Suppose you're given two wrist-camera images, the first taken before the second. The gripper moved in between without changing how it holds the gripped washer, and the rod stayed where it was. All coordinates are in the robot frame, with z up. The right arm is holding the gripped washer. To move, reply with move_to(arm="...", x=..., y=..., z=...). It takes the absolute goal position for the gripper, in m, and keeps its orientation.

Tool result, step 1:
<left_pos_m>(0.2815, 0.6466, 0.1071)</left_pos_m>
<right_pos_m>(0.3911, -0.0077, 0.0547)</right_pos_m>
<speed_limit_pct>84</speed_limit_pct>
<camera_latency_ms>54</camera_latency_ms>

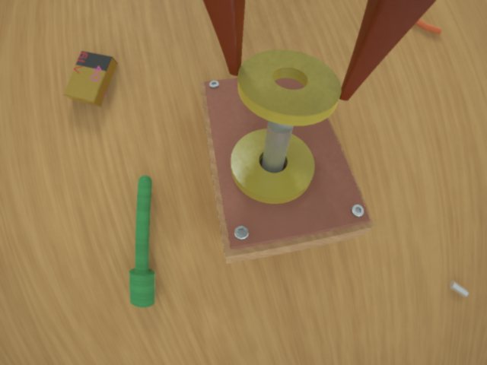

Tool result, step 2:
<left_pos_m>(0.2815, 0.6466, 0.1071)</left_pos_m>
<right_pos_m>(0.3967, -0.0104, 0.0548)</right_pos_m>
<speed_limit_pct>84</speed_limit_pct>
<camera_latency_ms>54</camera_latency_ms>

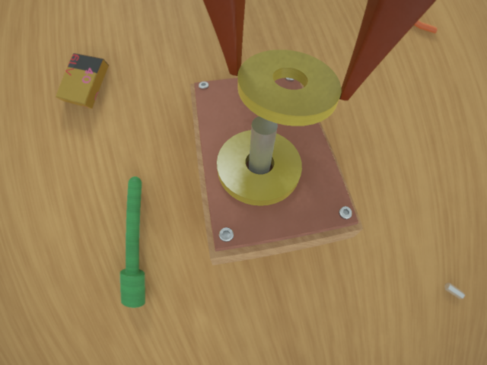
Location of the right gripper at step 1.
(0.3911, -0.0077, 0.0547)
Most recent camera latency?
54 ms
